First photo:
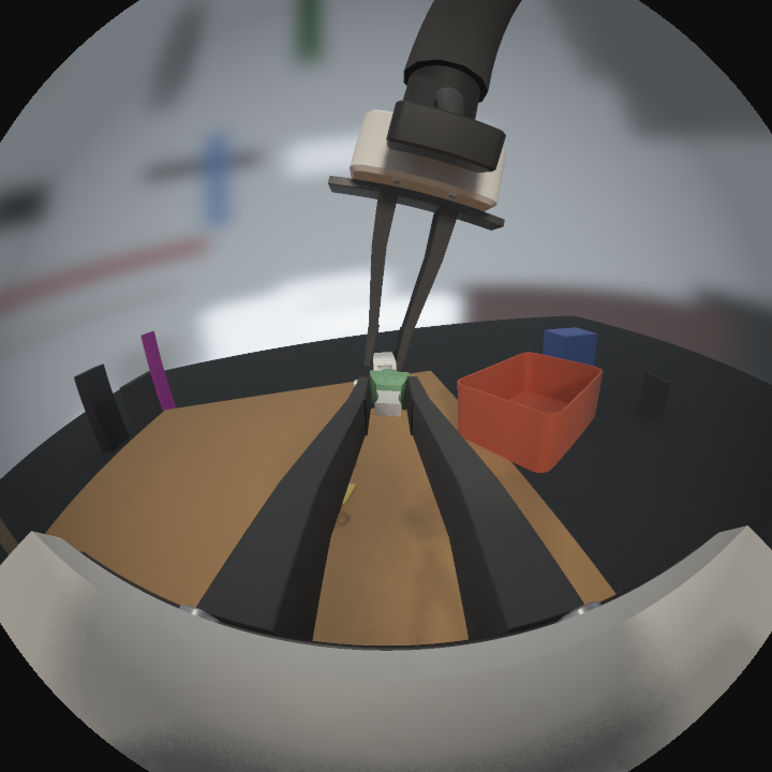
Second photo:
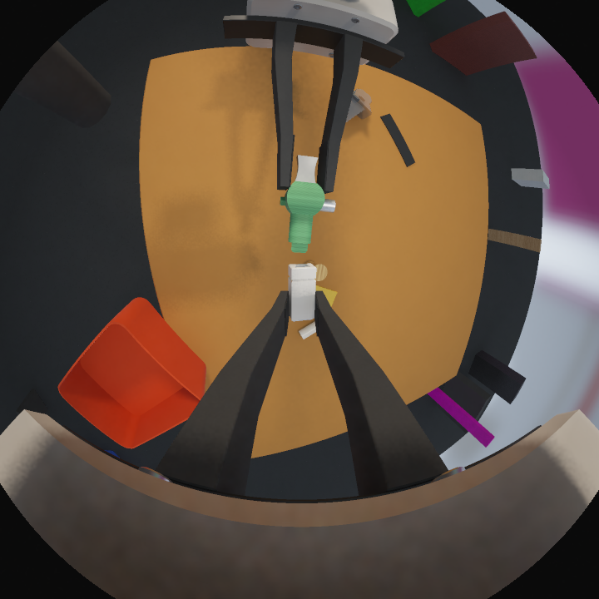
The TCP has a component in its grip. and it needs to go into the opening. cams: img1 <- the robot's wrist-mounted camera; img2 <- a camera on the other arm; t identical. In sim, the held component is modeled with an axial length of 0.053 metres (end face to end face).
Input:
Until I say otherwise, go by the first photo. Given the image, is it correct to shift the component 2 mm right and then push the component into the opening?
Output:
Not yet. That move goes the wrong way. Swing the component's rear end 4° right, pivoting on its tip. Roll it 6° counterclockwise, as seen from its rear end. Move the component 2 mm left. Then push it straight in.
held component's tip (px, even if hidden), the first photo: x=389, y=373
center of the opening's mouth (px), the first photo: x=384, y=369
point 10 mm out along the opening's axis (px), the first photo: x=385, y=373
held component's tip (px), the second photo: x=298, y=252
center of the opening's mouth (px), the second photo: x=302, y=265
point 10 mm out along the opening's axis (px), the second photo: x=302, y=248
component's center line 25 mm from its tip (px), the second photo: x=302, y=206
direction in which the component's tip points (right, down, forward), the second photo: [-0.09, 0.93, 0.35]
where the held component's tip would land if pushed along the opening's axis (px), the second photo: x=298, y=265
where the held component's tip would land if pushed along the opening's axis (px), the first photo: x=388, y=370
